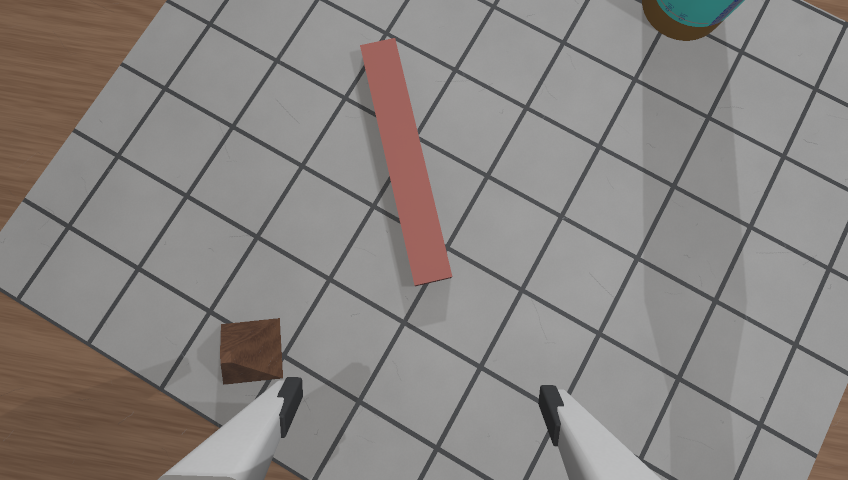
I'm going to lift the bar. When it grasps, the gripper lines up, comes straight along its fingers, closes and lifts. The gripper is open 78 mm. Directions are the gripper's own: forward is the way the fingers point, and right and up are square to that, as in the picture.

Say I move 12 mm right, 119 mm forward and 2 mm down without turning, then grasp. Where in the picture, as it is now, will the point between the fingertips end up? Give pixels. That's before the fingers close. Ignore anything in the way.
(445, 272)

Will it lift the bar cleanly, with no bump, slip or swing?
Yes.

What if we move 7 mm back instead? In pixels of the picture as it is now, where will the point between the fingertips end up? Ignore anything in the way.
(420, 404)

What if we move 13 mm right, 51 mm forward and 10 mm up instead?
(452, 300)

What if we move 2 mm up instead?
(420, 386)

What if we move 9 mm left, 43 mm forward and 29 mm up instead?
(402, 264)

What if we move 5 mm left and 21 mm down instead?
(406, 442)

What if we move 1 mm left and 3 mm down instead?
(417, 399)

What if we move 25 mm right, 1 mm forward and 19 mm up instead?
(499, 340)
